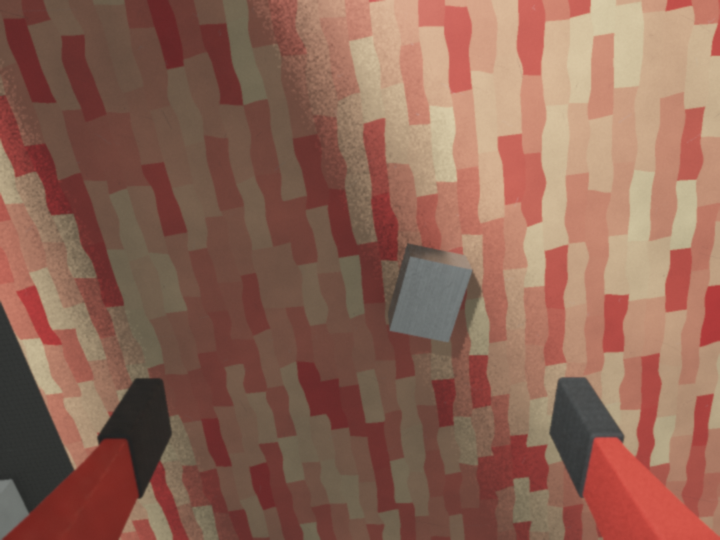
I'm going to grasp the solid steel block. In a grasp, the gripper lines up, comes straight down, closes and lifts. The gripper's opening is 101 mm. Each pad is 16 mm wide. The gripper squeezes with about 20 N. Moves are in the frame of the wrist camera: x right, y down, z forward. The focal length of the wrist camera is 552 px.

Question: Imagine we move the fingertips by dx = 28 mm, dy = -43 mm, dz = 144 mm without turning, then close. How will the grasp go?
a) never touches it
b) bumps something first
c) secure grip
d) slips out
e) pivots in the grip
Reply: c
